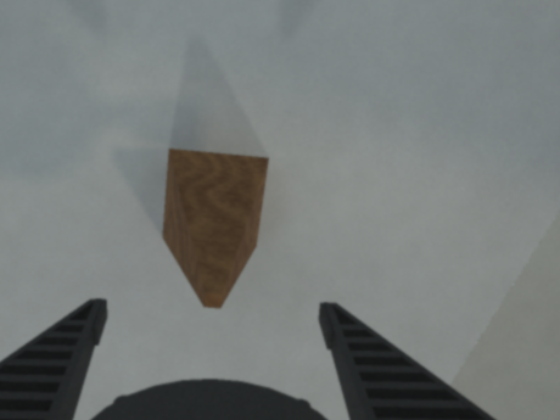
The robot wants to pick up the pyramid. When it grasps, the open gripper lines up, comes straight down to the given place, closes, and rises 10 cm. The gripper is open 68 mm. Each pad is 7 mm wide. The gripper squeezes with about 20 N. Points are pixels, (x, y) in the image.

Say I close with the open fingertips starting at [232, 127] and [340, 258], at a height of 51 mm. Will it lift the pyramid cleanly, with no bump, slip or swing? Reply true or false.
false
